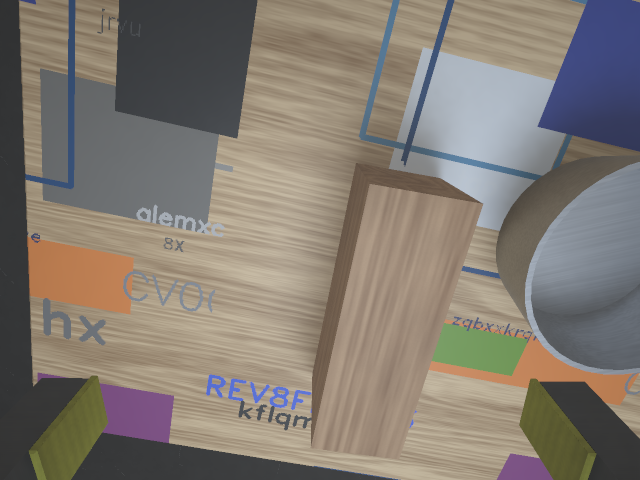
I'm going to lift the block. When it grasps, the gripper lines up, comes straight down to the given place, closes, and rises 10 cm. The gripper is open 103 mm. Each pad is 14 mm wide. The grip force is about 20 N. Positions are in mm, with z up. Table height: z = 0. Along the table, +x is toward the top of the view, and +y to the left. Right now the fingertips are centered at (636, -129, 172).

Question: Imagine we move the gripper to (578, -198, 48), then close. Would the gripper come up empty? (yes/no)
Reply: yes
